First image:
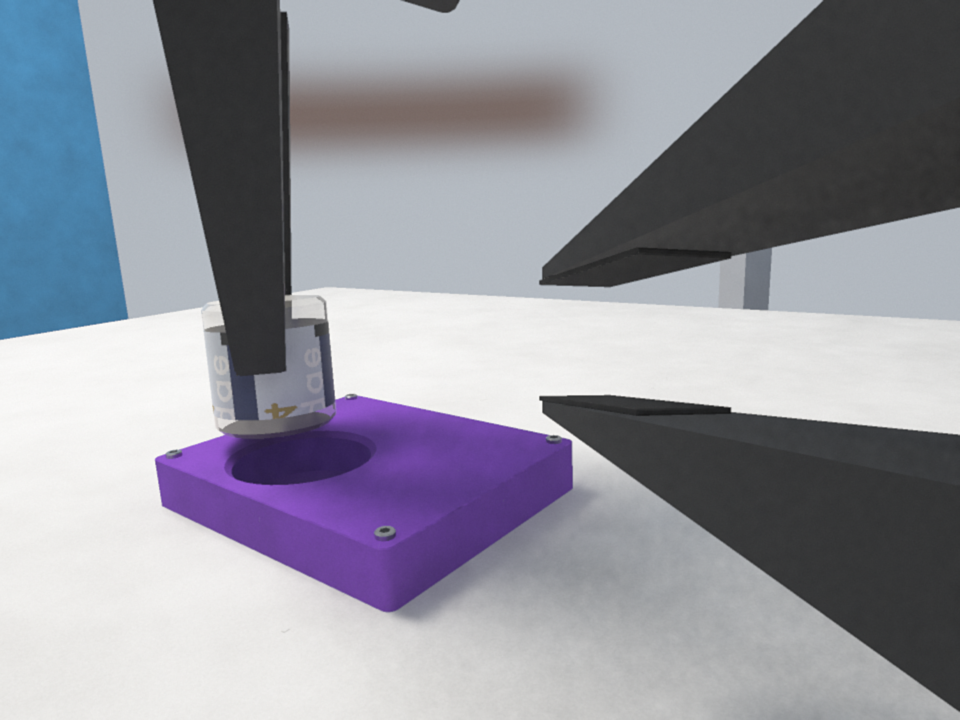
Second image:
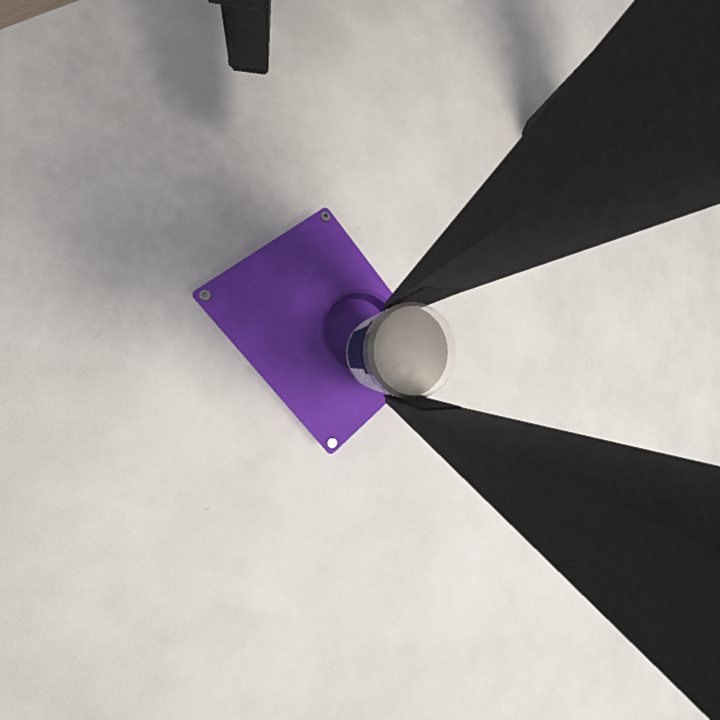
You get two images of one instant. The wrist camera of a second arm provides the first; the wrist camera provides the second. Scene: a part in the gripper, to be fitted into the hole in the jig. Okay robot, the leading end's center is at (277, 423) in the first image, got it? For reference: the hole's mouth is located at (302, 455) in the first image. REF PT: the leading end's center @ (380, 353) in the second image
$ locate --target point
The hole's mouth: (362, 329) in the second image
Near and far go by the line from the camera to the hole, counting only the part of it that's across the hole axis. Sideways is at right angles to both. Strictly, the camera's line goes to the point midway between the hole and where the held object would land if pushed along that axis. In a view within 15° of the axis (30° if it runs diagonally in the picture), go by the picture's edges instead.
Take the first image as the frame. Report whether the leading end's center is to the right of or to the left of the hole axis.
left
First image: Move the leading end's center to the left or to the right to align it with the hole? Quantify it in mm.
7.1 mm right
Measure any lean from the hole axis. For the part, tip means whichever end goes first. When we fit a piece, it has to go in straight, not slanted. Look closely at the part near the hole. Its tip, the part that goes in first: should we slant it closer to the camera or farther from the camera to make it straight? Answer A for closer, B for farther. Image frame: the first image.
B
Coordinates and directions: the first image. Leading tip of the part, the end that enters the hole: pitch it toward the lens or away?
Away
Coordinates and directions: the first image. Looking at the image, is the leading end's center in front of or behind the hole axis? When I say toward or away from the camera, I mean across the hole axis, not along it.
behind
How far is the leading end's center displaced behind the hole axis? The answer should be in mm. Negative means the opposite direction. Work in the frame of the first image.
15.8
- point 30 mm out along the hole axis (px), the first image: (293, 370)
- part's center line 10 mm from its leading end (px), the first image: (274, 396)
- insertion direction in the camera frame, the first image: [0.04, 0.97, 0.23]
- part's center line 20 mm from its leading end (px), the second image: (393, 352)
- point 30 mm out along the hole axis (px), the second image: (379, 318)
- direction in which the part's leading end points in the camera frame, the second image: [-0.26, 0.00, 0.97]
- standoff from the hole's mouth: 7.3 mm
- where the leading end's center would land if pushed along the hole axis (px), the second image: (376, 354)
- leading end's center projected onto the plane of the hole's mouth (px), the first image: (279, 443)
